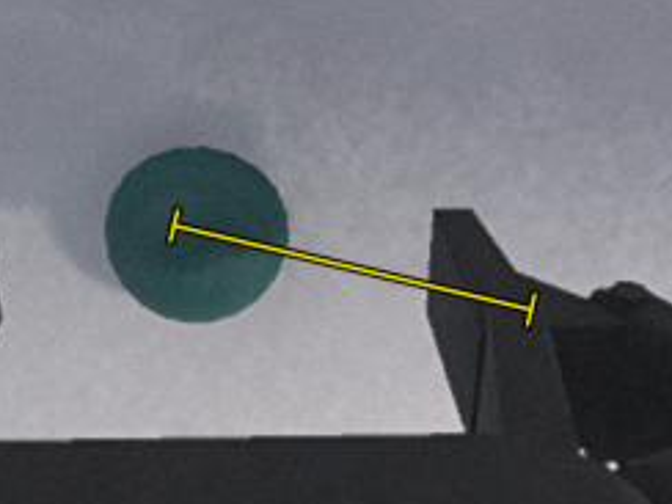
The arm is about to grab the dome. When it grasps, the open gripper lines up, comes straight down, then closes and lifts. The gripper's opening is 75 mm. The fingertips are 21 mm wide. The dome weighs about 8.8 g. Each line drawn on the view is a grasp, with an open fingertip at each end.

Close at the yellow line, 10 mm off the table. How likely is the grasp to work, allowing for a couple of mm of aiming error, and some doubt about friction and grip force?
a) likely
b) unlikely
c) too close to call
b
